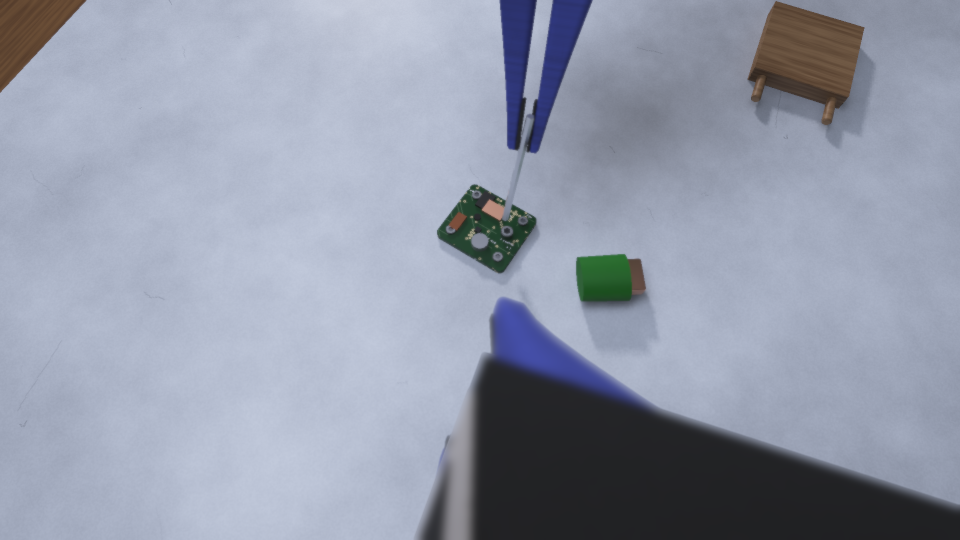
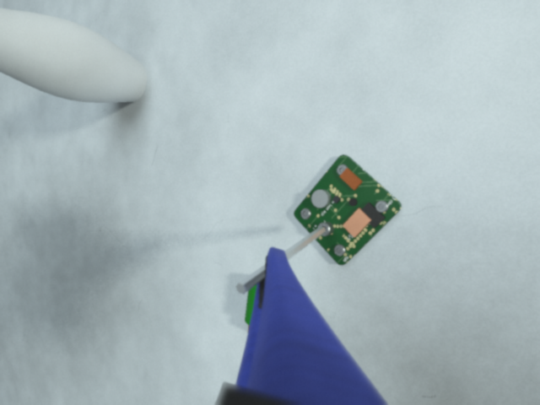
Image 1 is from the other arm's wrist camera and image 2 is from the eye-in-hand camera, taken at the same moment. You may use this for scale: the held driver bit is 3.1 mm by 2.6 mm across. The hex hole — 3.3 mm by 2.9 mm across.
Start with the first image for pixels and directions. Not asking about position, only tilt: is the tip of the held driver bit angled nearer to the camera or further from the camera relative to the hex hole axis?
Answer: Nearer
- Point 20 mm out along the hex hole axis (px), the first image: (509, 209)
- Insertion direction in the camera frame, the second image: [0.56, -0.03, 0.83]
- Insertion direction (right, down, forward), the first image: [-0.01, 0.40, 0.92]
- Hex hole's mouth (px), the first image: (507, 230)
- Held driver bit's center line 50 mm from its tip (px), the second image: (263, 272)
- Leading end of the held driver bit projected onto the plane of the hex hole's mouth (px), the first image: (504, 225)
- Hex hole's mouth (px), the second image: (323, 229)
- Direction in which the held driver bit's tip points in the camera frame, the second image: [0.45, -0.15, 0.88]
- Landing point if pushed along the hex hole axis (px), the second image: (329, 228)
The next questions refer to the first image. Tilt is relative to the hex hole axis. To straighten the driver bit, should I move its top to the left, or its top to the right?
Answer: Top to the left
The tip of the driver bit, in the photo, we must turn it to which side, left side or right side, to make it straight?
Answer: right
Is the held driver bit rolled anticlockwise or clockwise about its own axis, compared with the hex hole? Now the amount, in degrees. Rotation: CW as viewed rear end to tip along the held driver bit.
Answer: Unclear from this view: probably between 27.0° clockwise and 8.0° anticlockwise. I'd look again from closer, or from another side.
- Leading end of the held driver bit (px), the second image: (322, 229)
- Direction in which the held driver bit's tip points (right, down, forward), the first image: [-0.11, 0.52, 0.85]
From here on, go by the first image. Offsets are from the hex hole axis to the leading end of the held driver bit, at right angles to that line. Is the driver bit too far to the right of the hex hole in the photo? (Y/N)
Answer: N
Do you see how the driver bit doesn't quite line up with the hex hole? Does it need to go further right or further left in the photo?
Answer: It needs to go further right.
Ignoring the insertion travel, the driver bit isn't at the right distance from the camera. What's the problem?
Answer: It's too far from the camera.
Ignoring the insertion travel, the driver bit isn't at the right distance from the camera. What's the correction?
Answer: Bring it closer to the camera.
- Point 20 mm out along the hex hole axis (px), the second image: (300, 234)
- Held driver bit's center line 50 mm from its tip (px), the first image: (524, 139)
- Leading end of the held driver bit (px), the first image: (505, 218)
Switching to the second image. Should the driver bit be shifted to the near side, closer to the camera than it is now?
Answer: No
